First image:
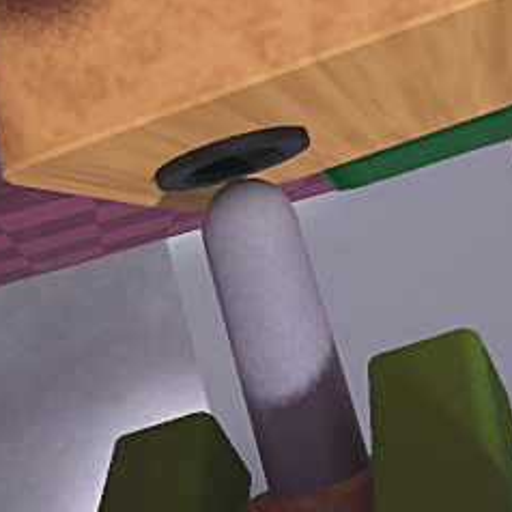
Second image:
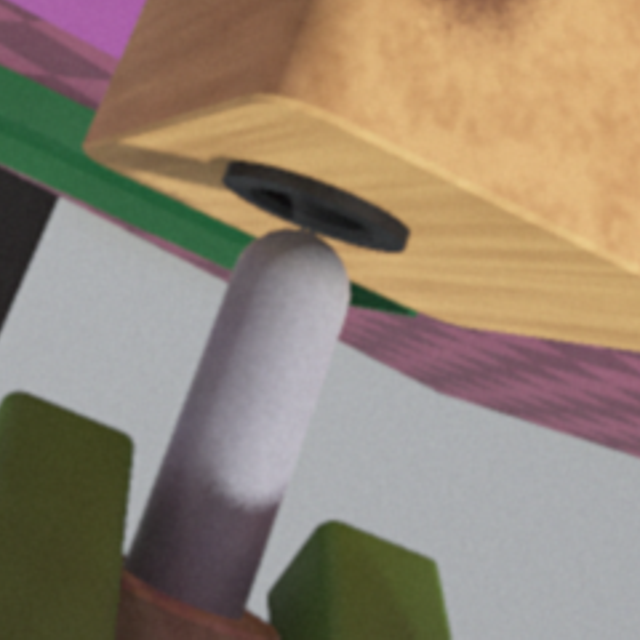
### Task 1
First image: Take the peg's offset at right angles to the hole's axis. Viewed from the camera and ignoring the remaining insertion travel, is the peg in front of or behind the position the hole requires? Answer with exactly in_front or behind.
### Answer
in_front
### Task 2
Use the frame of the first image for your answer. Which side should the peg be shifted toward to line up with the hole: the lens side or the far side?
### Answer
the far side
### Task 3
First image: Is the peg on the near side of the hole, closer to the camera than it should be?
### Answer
Yes
